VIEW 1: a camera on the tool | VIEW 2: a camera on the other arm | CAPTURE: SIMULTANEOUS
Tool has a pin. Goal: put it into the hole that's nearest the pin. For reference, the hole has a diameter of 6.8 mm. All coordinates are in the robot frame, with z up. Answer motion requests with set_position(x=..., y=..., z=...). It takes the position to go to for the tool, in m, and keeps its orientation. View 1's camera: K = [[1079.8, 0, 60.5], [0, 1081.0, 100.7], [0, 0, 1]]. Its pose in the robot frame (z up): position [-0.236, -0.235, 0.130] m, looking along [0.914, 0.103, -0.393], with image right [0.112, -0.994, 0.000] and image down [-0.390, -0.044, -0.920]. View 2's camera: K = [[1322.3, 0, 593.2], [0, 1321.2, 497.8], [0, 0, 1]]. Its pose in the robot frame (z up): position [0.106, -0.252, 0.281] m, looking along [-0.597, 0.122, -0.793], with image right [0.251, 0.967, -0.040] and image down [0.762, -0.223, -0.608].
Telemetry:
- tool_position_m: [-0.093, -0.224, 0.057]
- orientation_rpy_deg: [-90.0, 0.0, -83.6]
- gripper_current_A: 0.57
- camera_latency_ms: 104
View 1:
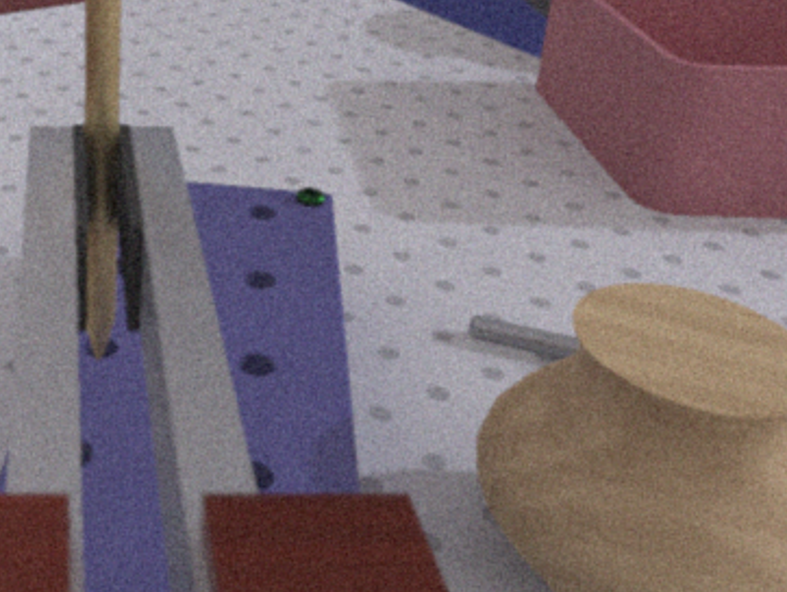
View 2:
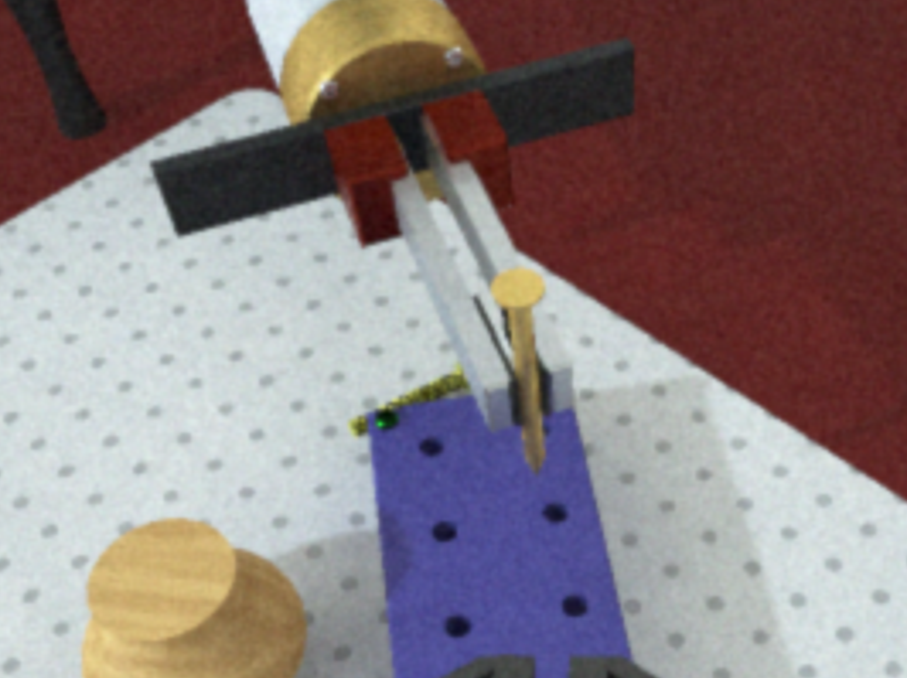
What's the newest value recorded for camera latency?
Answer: 104 ms
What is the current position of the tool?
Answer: [-0.093, -0.224, 0.057]
